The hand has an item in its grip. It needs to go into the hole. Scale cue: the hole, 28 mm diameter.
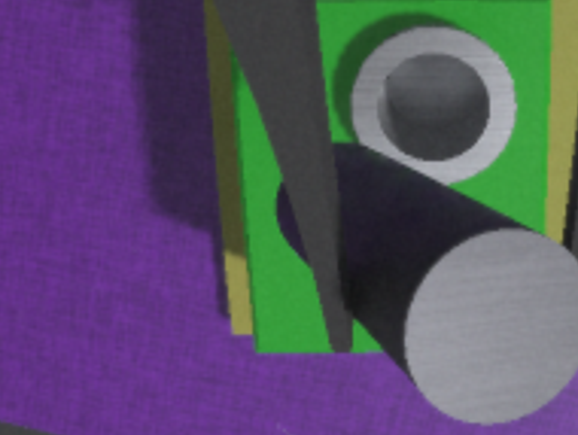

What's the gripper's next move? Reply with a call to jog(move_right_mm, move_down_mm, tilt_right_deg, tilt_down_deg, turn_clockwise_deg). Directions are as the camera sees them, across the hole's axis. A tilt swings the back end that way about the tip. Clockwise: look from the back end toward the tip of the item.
jog(17.7, -8.3, -21, 4, 0)
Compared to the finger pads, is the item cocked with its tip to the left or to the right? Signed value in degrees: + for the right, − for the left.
-21
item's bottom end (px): [338, 204]
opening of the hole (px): [433, 107]
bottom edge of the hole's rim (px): [433, 161]
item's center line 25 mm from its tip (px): [374, 231]
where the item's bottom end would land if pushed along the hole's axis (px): [362, 140]
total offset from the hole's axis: 19.5 mm
